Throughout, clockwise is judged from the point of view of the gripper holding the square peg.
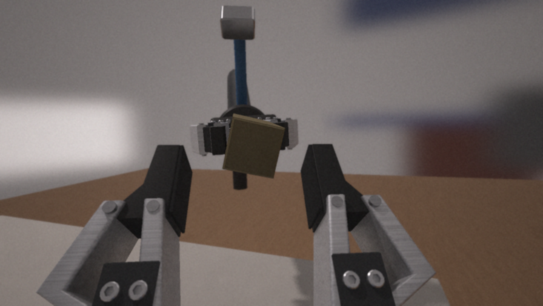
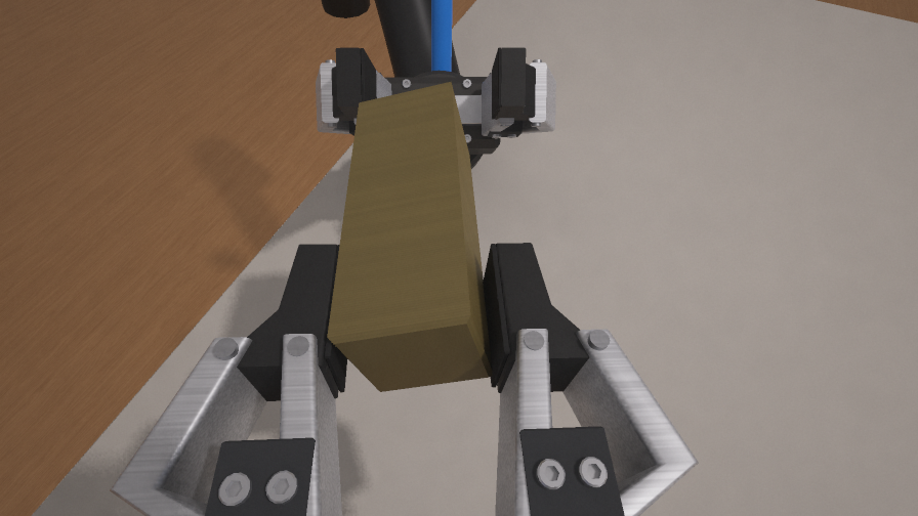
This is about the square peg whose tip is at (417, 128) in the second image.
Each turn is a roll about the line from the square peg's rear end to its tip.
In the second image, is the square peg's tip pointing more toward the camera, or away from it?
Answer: away
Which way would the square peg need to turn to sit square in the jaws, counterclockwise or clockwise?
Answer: clockwise
